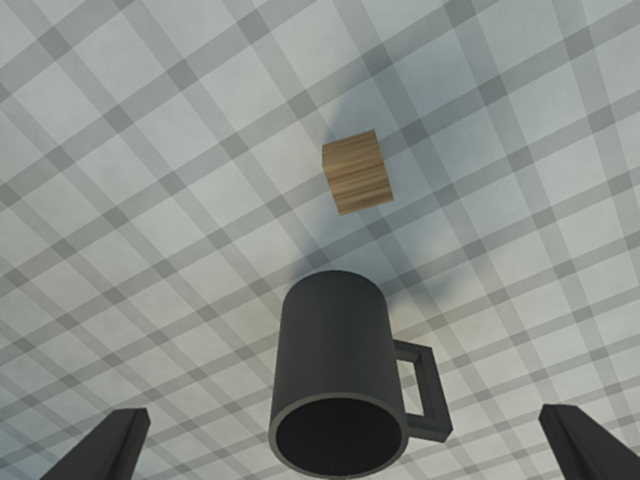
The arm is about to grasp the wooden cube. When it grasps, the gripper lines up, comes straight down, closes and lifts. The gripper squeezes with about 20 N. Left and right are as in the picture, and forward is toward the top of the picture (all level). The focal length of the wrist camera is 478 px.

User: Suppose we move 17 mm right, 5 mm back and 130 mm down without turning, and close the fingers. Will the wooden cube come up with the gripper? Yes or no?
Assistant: No

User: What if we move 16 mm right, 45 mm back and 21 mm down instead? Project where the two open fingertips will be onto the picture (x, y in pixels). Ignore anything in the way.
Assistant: [241, 448] and [530, 446]
